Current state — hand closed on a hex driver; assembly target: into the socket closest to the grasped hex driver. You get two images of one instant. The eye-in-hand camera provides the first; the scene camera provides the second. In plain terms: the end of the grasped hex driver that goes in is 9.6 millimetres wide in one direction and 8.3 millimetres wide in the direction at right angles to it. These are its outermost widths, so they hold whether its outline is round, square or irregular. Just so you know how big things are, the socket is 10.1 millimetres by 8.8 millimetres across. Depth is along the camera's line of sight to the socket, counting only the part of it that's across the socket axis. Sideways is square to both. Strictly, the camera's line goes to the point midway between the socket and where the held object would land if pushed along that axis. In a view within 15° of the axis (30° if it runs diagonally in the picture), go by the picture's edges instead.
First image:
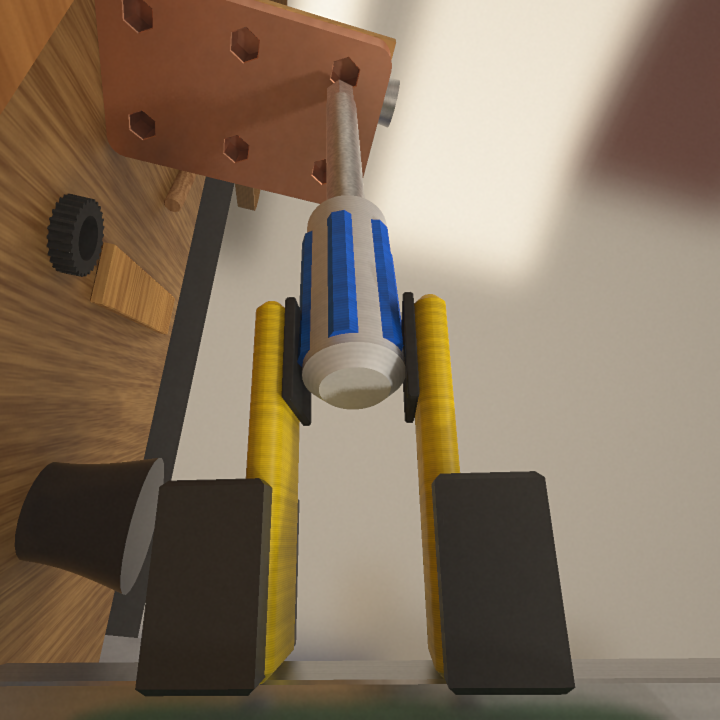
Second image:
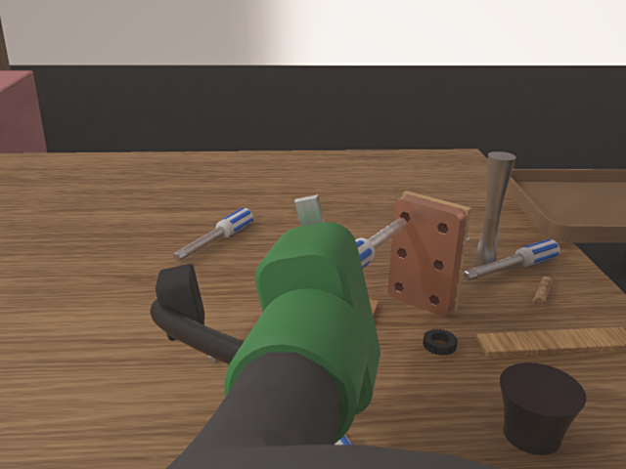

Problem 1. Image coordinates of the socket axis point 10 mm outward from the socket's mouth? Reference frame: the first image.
x=344, y=82

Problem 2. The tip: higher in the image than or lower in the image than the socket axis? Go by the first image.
Lower

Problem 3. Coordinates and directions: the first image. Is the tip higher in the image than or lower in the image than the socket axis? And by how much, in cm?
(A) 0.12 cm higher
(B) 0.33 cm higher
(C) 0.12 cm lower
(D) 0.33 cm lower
D

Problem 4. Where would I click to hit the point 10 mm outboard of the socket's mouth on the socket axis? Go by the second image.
x=399, y=221

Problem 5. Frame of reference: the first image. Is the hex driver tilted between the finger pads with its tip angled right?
No

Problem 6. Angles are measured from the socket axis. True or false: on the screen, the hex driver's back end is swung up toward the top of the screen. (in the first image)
False

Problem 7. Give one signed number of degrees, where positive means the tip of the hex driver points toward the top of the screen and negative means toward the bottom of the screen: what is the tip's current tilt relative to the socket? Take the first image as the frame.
8

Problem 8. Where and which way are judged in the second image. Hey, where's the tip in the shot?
x=402, y=223

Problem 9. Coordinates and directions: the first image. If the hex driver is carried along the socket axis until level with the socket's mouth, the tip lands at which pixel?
x=341, y=85

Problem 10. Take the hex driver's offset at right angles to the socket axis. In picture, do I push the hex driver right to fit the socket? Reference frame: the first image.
Yes

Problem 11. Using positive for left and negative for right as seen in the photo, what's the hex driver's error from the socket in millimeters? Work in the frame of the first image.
+1.3 mm

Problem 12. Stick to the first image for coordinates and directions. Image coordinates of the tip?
x=340, y=94

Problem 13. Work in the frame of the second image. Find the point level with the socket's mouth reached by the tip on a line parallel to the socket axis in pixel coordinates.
x=408, y=218

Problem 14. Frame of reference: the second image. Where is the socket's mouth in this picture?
x=405, y=217

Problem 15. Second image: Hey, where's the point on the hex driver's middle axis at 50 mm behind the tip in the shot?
x=376, y=240

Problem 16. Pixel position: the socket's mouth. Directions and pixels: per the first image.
x=345, y=74

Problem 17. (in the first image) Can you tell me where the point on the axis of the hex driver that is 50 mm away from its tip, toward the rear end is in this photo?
x=344, y=176

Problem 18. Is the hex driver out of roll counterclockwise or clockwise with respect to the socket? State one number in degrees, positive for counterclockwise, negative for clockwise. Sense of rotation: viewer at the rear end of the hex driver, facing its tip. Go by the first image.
18

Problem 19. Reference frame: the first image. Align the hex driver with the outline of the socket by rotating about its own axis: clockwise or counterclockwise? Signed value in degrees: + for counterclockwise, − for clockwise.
-18

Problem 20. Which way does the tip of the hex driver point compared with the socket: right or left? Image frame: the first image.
Left

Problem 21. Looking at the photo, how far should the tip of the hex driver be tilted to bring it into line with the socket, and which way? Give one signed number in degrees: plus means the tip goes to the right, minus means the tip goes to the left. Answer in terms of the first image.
3°
